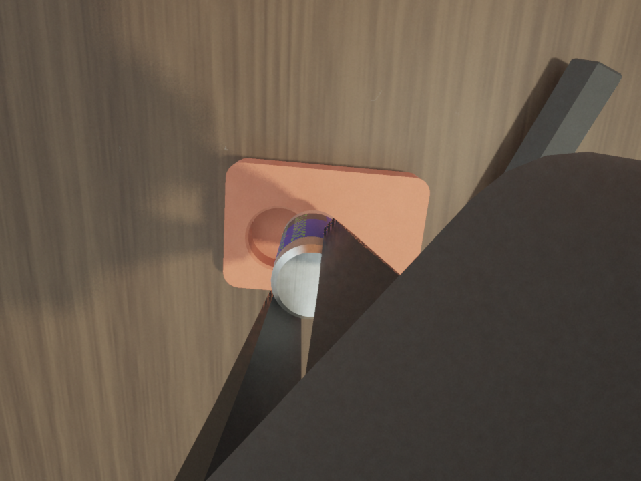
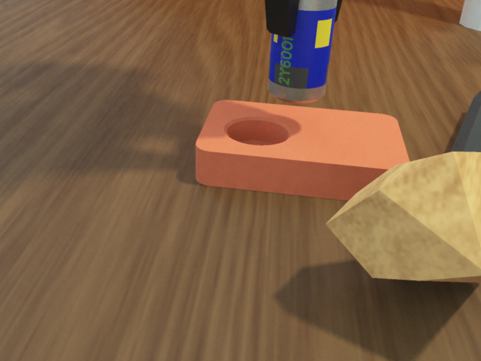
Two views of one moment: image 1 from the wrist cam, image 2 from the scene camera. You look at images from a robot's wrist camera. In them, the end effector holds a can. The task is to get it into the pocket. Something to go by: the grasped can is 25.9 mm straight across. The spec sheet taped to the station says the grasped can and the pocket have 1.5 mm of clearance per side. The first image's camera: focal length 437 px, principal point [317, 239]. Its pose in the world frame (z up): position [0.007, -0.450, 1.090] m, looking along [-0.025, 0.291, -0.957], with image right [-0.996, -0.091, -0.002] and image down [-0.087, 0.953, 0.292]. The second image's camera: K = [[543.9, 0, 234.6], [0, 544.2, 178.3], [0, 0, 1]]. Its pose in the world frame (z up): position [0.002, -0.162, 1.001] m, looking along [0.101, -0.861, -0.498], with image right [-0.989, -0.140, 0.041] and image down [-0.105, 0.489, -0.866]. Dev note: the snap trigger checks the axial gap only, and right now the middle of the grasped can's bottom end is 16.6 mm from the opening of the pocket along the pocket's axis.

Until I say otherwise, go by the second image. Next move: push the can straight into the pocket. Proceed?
Not yet. Move the can 16 mm left and 6 mm toward the camera. Then guide it straight in.
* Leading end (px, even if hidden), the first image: [313, 239]
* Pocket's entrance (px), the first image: [278, 239]
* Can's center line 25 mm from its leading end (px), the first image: [312, 258]
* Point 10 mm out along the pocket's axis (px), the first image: [276, 245]
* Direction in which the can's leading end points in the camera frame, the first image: [0.00, -0.29, 0.96]
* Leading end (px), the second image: [295, 94]
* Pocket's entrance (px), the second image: [258, 130]
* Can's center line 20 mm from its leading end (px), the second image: [300, 50]
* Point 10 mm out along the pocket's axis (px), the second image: [259, 110]
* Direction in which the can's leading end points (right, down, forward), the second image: [-0.04, 0.87, 0.50]
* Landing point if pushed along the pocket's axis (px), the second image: [292, 127]
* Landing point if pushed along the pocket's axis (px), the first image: [313, 228]
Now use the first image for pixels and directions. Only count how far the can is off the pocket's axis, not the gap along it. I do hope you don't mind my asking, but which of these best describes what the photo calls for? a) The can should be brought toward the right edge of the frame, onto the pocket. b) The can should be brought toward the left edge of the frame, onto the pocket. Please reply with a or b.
b
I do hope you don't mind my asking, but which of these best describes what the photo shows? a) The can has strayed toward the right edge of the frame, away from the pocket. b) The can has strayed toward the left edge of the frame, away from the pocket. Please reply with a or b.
a
